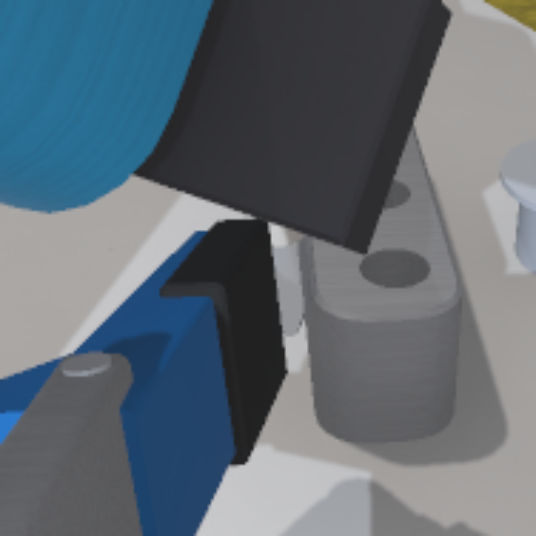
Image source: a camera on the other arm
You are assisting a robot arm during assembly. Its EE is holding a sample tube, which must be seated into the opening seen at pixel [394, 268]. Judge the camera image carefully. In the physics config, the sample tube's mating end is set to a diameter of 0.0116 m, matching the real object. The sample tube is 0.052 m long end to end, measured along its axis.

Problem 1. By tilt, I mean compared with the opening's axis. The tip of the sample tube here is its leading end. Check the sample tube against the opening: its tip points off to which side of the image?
Right
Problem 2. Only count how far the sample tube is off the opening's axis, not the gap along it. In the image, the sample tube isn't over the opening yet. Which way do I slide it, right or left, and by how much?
Right, 21 mm
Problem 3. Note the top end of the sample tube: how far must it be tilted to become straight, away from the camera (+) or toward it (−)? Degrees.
5°
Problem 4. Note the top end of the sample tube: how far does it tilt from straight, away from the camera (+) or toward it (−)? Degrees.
-5°
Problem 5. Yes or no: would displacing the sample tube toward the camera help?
No
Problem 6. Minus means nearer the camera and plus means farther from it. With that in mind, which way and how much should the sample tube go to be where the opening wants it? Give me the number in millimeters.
+23 mm
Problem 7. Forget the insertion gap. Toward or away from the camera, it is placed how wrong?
Too much toward the camera
